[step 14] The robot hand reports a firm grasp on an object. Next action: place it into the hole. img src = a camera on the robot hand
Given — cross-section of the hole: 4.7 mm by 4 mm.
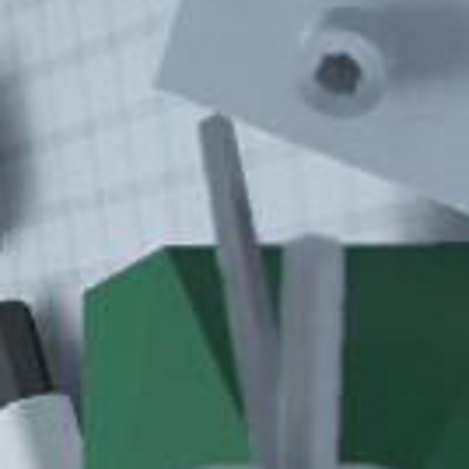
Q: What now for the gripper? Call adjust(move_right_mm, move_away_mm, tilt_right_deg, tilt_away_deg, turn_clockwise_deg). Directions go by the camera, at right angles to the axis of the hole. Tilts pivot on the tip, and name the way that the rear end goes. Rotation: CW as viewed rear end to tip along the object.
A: adjust(8.6, -9.0, -15, 12, 18)

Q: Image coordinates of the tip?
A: (215, 130)

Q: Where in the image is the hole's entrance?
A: (339, 75)

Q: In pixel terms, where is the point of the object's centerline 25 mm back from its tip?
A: (239, 254)

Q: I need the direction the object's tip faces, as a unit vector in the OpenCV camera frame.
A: [-0.08, -0.59, 0.80]

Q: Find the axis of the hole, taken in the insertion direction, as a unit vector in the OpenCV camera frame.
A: [0.23, -0.66, 0.71]

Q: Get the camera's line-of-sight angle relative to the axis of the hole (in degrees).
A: 30.5

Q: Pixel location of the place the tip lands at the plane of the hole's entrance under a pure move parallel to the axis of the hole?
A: (222, 114)

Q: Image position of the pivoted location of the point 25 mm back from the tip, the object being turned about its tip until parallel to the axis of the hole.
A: (146, 278)
